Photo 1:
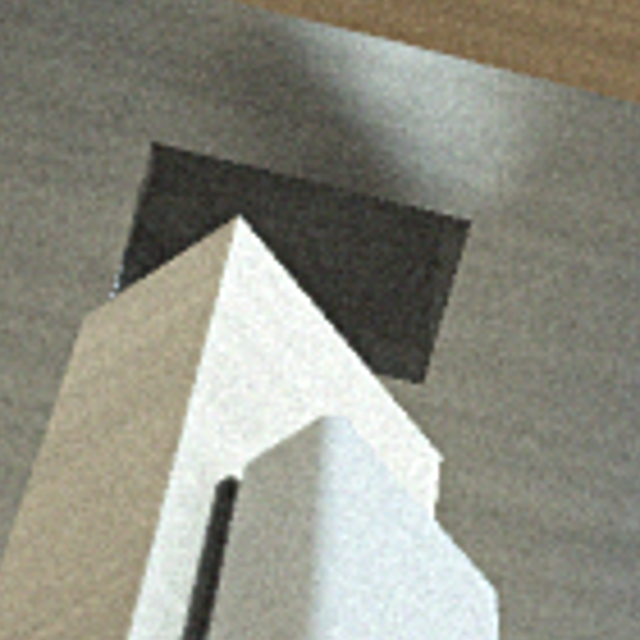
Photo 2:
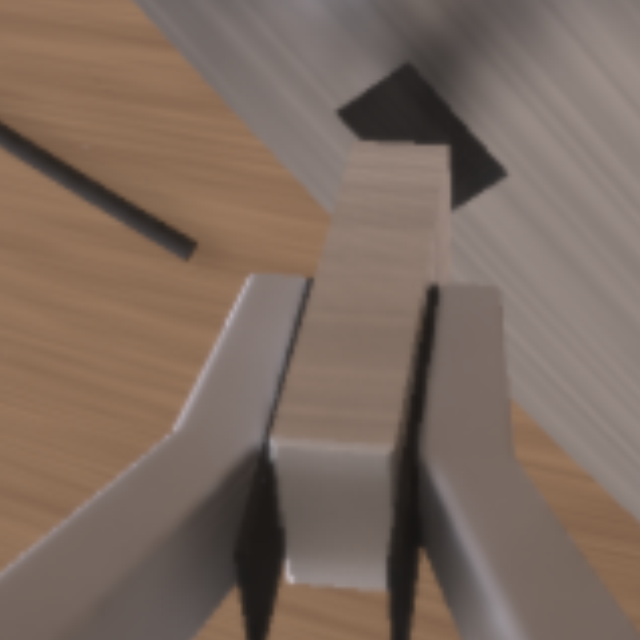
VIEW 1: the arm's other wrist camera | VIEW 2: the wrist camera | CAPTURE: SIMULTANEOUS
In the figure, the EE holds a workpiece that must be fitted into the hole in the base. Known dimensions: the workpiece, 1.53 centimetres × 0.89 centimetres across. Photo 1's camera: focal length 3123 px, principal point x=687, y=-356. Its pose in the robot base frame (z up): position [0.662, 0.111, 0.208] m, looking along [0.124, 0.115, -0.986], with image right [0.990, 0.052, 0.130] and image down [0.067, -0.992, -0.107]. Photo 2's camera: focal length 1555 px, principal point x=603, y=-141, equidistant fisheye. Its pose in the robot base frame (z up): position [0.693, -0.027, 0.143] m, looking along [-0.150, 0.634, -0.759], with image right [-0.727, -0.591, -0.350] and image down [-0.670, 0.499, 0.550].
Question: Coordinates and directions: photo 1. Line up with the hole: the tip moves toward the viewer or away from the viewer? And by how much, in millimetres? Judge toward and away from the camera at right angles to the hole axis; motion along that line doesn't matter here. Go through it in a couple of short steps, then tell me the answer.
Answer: Photo 1: tip at x=265, y=382, hole at x=289, y=265
Photo 2: tip at x=404, y=209, hole at x=422, y=143
Let g be the gap along the axis, d the offset away from photo 1's camera, and s the offset to the right in photo 1
s ≈ 0.0 mm
In photo 1 it looks 5.4 mm out along the axis: 0.52 g + 0.85 d = 5.4
In photo 2 it looks 6.5 mm out along the axis: 0.51 g - 0.68 d - 0.53 s = 6.5
Solving: g = 11.7 mm, d = -0.8 mm
So: Away, 0.8 mm
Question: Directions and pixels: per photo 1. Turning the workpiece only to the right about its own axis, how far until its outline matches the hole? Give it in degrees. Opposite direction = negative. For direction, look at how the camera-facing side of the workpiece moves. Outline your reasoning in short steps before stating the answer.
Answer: Across its tip, its midline runs from x=168, y=269 to x=359, y=492
Matched to the hole, that would run from x=112, y=345 to x=416, y=419
So it's rolled about 39° to the right
So: -39
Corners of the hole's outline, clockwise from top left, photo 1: x=152, y=141, x=472, y=220, x=422, y=385, x=108, y=309
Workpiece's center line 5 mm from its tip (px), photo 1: x=251, y=442
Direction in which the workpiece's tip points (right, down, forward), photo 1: [-0.01, -0.31, 0.95]
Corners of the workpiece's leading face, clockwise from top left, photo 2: x=359, y=142, x=445, y=147, x=447, y=273, x=365, y=268
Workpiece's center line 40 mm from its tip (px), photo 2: x=342, y=500
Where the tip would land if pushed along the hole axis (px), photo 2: x=416, y=148
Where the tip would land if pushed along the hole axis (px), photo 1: x=293, y=251
